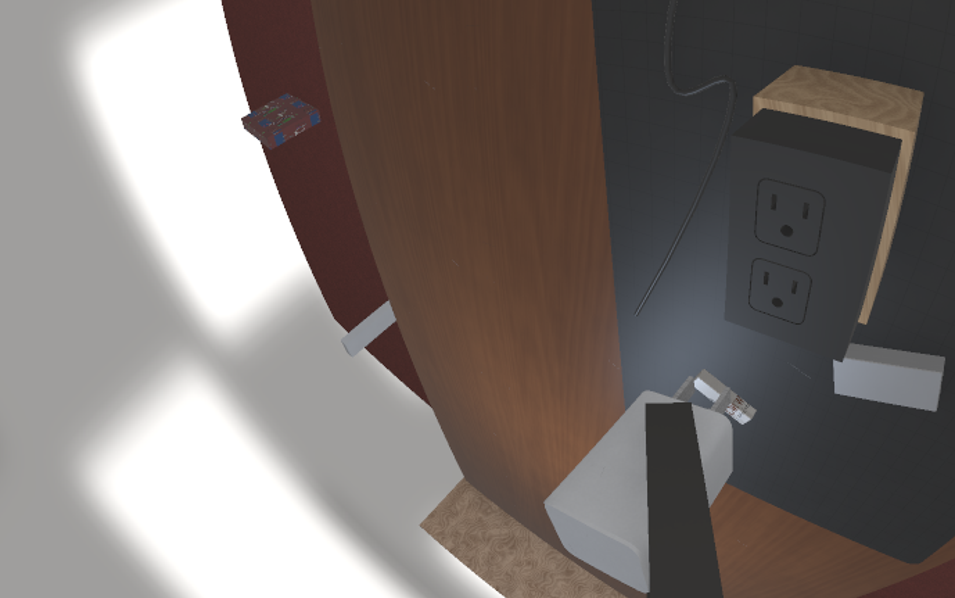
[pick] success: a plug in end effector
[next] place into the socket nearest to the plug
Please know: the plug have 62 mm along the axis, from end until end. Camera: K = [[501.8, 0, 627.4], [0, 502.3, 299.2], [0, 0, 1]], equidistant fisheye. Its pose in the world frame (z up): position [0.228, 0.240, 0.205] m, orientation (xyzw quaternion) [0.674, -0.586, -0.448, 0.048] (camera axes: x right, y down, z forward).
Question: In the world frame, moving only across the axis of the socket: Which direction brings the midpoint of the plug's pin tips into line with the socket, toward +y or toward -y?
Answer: +y
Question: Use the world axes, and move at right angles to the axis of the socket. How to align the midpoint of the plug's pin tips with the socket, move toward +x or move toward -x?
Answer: -x
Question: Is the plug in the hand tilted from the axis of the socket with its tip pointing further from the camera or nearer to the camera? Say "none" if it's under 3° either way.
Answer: Further
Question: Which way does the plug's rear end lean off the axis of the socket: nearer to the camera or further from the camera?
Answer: Nearer
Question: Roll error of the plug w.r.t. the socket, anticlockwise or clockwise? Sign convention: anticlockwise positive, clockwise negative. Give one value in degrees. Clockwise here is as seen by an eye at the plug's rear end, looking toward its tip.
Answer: 9
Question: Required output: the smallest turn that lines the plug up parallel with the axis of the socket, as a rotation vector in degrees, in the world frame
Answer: [0, -6, 0]
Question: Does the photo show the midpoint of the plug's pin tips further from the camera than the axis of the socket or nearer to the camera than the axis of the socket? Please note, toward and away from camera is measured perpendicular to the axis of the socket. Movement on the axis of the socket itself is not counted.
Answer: Nearer
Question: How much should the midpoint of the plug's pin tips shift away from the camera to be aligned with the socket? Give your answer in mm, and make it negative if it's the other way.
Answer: 10
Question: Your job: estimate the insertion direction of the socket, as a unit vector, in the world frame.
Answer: [0.00, 0.00, -1.00]
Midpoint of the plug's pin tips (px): [711, 400]
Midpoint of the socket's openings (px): [778, 292]
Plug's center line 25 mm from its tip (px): [671, 454]
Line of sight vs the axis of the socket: 42°
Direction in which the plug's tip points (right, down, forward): [0.56, -0.50, 0.66]
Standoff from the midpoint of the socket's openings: 71 mm
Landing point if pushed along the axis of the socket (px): [787, 275]
